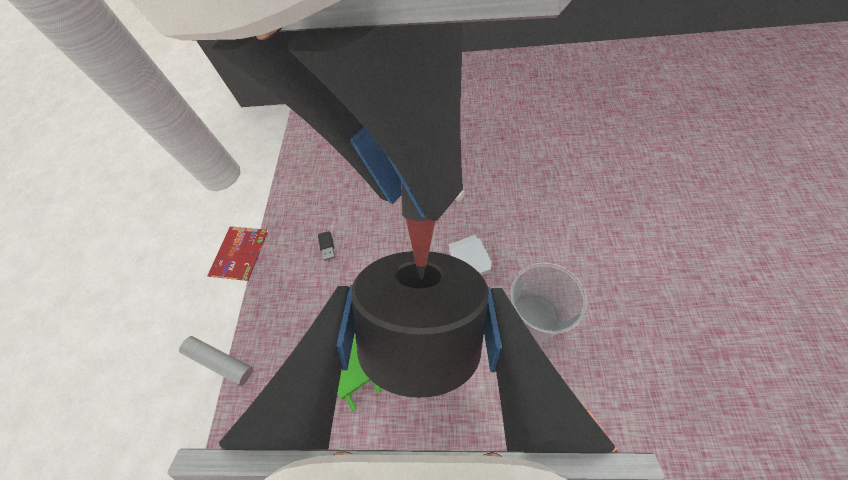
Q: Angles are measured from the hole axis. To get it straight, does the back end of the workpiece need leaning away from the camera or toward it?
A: Toward the camera

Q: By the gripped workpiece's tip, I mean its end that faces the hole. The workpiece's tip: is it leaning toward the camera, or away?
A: toward

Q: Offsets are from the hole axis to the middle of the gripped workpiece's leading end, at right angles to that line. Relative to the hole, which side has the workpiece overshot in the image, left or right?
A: Right

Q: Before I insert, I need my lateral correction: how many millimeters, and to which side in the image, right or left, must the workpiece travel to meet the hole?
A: 1 mm, left

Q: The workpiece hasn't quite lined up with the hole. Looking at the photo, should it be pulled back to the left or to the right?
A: It should be pulled back to the left.

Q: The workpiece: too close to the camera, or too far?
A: Too close

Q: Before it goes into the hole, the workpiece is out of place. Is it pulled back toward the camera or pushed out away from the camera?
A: Pulled back
